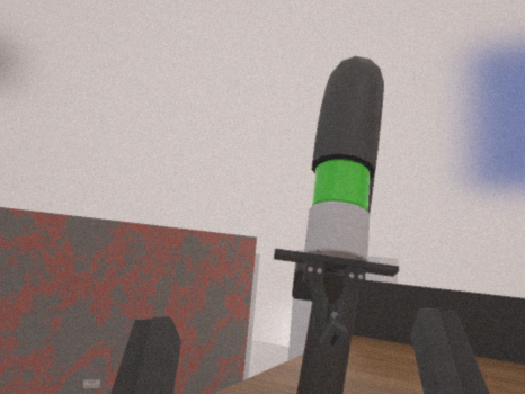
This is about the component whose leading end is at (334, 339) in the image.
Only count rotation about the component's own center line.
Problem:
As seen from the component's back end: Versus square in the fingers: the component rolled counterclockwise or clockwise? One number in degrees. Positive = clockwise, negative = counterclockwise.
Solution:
-22
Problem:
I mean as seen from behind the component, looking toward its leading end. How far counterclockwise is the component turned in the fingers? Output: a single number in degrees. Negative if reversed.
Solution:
22
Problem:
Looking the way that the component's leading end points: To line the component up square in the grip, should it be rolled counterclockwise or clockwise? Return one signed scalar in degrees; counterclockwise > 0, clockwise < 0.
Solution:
-22
